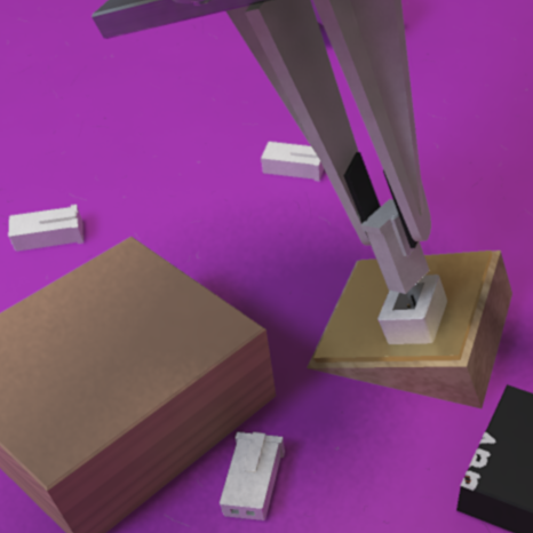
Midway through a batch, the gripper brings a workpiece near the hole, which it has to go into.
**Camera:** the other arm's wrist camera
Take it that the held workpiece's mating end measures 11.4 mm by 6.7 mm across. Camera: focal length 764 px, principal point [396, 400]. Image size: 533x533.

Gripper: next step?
Swing the workpiece's tail end 3° toward the camera, pivoting on its tip. Roll it 23° counterclockwise, as seen from its tail end. Move the workpiece 2 mm left and 1 mm away from the camera. Then slide it straight in.
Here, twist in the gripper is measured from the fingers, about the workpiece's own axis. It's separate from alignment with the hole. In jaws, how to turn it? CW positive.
-23°
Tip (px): [409, 281]
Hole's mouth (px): [408, 296]
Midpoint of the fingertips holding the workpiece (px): [399, 238]
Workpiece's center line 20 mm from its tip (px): [388, 222]
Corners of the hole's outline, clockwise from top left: [402, 283], [424, 282], [414, 309], [392, 310]
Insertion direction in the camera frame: [0.29, 0.66, 0.69]
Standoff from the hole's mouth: 6 mm
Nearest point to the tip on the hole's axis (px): [403, 281]
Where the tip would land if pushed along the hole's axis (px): [415, 296]
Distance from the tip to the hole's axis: 2 mm
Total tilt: 3°
